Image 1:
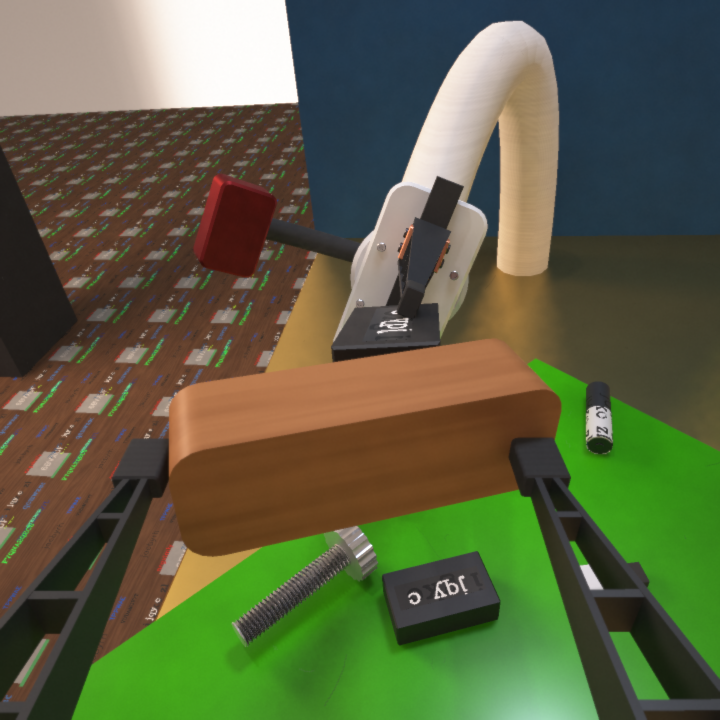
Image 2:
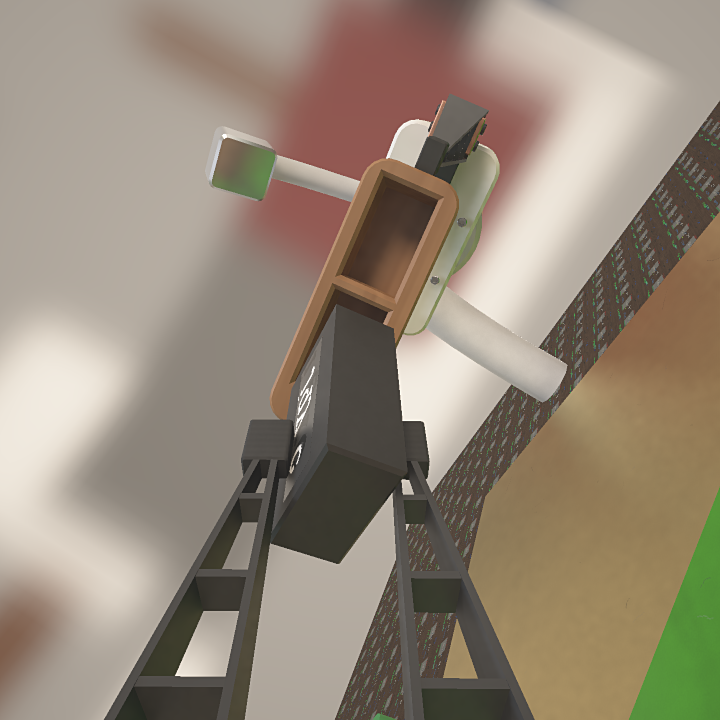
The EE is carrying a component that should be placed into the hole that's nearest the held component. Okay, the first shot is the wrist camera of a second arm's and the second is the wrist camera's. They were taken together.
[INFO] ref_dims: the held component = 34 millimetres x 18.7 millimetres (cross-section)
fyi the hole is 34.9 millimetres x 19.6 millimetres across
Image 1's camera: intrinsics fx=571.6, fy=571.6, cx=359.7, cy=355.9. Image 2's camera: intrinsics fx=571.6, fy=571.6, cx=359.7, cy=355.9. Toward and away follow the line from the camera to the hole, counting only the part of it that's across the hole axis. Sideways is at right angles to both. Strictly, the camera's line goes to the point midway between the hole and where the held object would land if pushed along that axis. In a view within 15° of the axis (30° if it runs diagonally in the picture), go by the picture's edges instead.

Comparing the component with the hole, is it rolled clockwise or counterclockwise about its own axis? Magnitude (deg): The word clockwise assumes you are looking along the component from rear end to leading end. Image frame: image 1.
3° clockwise
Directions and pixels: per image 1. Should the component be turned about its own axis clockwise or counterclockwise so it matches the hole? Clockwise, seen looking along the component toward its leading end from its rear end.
Counterclockwise
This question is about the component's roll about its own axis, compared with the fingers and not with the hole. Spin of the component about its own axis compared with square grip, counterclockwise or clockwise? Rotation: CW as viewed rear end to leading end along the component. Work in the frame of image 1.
Clockwise
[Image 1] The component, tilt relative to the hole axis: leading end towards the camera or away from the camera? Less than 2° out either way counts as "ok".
Towards
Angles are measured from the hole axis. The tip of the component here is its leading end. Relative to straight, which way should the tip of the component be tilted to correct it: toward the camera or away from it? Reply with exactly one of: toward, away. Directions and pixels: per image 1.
away
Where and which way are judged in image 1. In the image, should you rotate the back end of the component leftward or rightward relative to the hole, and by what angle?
Leftward, 13°
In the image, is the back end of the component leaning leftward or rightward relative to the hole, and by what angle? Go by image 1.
Rightward, 13°
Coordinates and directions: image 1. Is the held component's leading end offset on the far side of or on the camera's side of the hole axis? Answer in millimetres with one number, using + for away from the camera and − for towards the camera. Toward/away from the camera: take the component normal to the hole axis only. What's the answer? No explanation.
2.5
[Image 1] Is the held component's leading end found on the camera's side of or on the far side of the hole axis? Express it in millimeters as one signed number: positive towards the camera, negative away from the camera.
-2.5
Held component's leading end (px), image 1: (386, 373)
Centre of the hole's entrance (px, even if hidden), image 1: (405, 397)
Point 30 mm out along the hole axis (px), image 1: (374, 345)
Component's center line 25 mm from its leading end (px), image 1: (392, 351)
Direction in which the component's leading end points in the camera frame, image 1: [-0.12, 0.29, -0.95]
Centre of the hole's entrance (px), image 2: (340, 347)
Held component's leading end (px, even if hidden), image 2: (340, 358)
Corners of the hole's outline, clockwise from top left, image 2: (334, 288), (388, 312), (346, 406), (294, 382)
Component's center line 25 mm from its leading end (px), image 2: (338, 409)
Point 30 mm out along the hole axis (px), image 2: (326, 359)
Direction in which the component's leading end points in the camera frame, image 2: [0.00, -0.55, 0.83]
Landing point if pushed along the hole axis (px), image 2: (347, 351)
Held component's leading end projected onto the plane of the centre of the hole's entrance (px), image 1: (405, 405)
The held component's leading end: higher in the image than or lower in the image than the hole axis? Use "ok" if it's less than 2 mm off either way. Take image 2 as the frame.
ok
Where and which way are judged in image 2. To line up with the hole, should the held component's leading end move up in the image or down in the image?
Up
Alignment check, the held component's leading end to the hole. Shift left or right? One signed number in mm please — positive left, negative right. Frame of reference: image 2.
2.4
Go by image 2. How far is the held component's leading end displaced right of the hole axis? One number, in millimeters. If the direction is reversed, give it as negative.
2.4
